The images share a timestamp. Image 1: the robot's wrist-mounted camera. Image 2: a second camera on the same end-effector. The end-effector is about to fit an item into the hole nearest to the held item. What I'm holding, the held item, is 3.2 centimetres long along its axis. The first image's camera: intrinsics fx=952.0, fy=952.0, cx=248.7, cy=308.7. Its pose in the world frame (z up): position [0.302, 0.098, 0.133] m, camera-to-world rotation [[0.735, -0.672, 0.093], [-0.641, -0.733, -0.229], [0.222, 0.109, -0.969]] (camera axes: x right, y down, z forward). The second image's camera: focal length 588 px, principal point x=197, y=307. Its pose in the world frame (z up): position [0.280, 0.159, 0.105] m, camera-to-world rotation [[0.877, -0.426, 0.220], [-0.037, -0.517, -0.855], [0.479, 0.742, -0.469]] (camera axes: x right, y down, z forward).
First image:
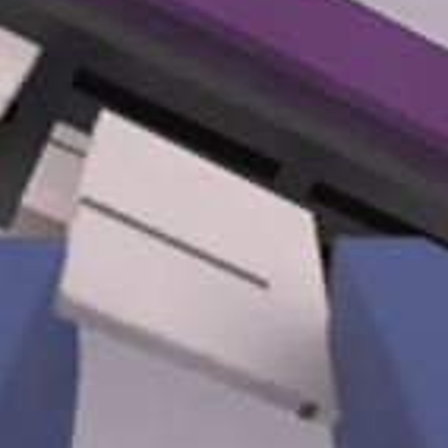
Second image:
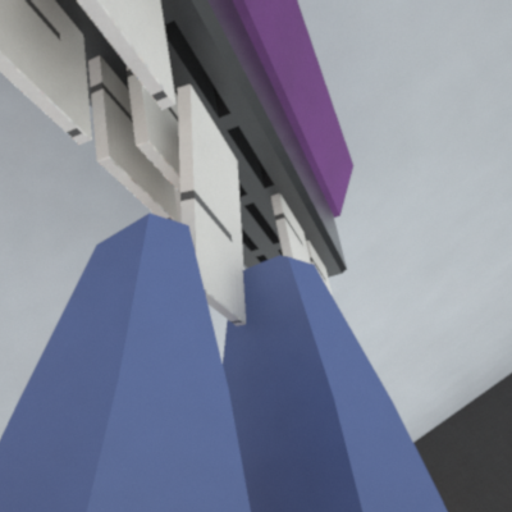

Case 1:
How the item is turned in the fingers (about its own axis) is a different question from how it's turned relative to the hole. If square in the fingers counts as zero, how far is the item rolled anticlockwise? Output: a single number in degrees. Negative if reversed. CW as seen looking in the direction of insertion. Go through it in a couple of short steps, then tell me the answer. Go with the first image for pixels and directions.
Across its leading end, its midline runs from x=99, y=116 to x=306, y=220
Square in the fingers, that would run from x=88, y=169 to x=323, y=171
So it's rolled about 28° clockwise
Answer: -28
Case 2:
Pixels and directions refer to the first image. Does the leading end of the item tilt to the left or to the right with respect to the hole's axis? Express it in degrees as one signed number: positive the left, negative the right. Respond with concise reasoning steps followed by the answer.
Leading end at x=206, y=170
30 mm back along its center line: x=203, y=349
If it were straight, that would be at x=210, y=304
The difference has a component of 6.1 px to the left
At about 13.3 px/mm, that's 6.1 / 13.3 = 0.5 mm
Its back end leans asin(0.5 / 30) = 1° that way, so its leading end points to the right
Answer: -1
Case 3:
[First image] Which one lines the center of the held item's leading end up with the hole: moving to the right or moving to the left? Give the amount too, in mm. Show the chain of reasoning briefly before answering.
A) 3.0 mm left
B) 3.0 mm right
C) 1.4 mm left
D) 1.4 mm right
Leading end at x=206, y=170, hole at x=179, y=126
Gap along the axis ≈ 8.3 mm
Pushed straight in, it lands at x=206, y=145
Its miss has a component of 27.1 px to the right
Scale that way ≈ 9.17 px/mm
Offset = 27.1 / 9.17 = 3.0 mm
Answer: A
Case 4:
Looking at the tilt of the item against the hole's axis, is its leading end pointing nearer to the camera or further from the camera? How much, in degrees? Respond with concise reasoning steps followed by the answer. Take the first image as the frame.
If it were straight, the item would be seen about 19° from end-on
It's seen about 27° from end-on
Its back end leans 27 - 19 = 8° further from the camera, so its leading end points nearer to the camera
Answer: 8° nearer
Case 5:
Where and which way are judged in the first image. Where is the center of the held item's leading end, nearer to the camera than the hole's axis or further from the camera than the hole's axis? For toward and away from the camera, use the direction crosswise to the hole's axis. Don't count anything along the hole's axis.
Further
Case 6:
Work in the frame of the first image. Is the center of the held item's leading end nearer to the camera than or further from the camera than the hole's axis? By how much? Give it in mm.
2.1 mm further
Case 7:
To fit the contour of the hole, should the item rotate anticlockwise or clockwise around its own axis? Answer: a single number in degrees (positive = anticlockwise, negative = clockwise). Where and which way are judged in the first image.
3
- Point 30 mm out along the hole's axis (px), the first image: x=173, y=234
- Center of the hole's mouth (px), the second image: x=199, y=74
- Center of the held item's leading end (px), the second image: x=210, y=127
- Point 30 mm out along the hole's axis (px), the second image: x=225, y=228
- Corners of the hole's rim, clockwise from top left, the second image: x=159, y=27, x=174, y=20, x=231, y=113, x=218, y=118
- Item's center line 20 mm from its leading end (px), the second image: x=215, y=235
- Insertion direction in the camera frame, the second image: [-0.13, -0.92, 0.37]
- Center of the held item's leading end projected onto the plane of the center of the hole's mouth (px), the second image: x=203, y=89
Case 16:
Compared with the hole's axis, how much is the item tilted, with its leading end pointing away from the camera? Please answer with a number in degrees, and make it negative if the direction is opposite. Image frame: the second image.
-4
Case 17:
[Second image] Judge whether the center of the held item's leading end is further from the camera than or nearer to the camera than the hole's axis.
Further
